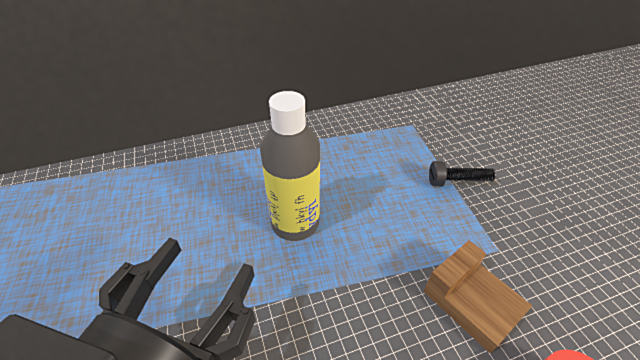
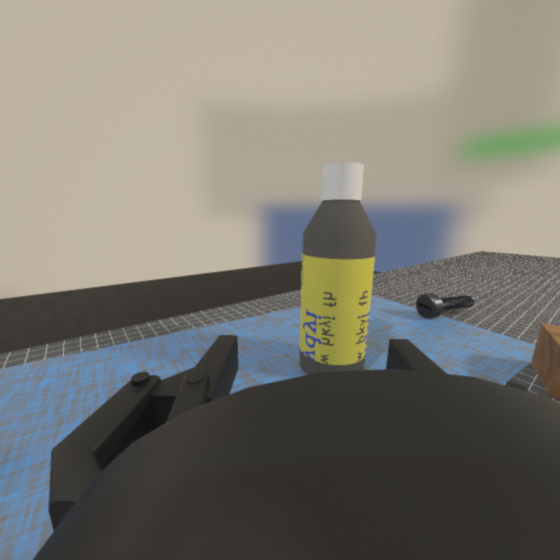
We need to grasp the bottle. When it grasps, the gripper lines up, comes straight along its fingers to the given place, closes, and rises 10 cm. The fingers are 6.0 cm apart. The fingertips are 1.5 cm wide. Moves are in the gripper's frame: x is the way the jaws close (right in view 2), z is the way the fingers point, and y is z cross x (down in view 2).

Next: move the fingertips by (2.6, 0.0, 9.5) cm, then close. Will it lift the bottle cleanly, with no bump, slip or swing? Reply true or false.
true

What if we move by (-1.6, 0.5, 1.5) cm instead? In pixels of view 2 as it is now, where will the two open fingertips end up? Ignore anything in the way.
(210, 345) and (339, 348)

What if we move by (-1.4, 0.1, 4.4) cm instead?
(228, 314) and (334, 317)
